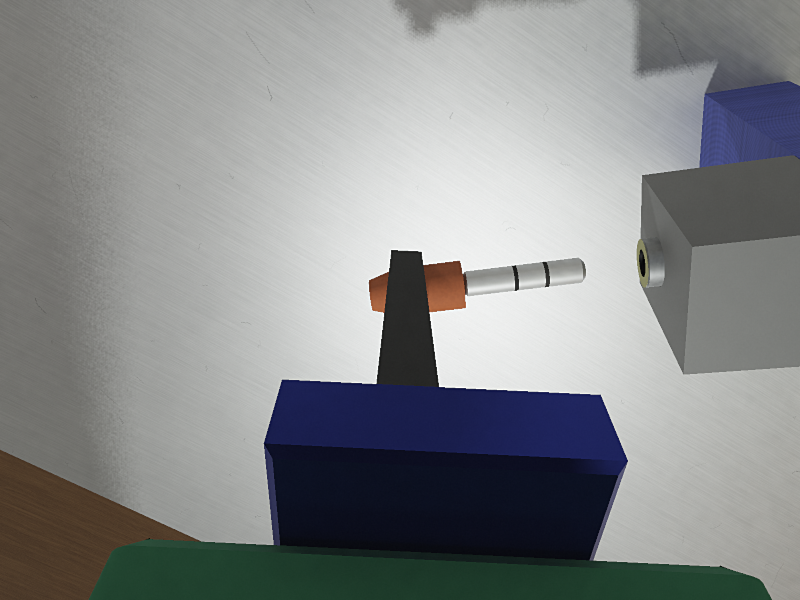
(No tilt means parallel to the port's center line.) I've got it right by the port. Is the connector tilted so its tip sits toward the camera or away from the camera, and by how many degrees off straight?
Tip away from the camera, 8°

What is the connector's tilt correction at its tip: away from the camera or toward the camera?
The tip needs 8° toward the camera.
